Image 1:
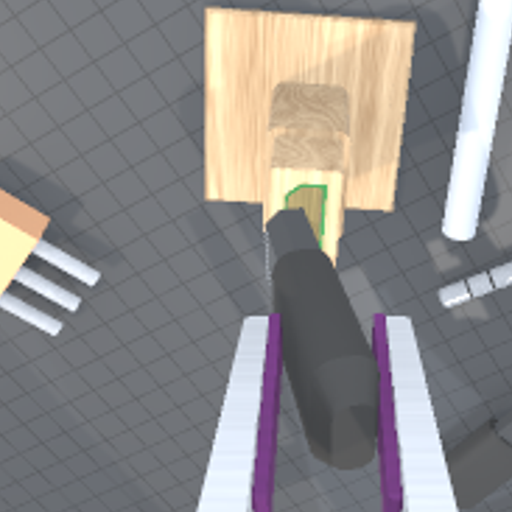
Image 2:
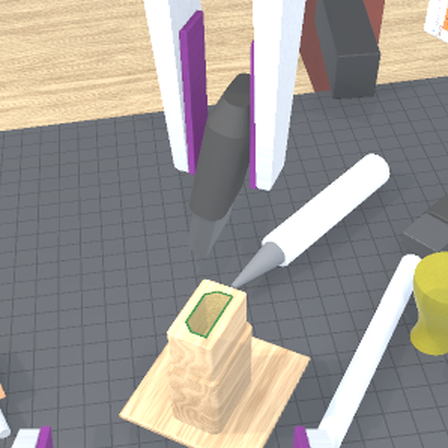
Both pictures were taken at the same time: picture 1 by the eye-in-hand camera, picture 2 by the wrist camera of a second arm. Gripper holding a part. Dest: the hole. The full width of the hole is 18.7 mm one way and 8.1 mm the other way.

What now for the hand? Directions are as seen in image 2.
Swing the part's rear end 11.7° left and 7.0° to the far side, pivoting on its tip. Roll it 4.0° clockwise, as seen from its rear end. Move the part 1 mm left and 10 mm to the near side. Then slide it straight in.

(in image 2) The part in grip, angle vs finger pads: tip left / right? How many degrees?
13.5° left

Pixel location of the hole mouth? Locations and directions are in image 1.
[303, 222]

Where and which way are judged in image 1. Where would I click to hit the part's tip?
[284, 248]

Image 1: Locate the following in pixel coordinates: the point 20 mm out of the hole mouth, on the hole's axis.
[301, 268]

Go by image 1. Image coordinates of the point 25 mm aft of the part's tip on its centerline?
[311, 321]

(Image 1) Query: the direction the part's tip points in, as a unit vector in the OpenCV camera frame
[-0.23, -0.51, 0.83]

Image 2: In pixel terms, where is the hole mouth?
[207, 312]

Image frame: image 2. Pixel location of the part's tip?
[206, 233]

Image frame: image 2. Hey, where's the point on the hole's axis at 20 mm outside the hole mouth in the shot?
[204, 270]

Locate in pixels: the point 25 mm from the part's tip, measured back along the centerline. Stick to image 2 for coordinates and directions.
[221, 175]

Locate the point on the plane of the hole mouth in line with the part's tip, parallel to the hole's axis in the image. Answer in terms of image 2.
[209, 290]

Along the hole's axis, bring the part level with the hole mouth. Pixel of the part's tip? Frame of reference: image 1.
[289, 187]

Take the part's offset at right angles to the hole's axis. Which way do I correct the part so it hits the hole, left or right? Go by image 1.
right

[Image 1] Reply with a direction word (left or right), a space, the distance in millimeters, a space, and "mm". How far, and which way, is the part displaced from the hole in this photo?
left 4 mm
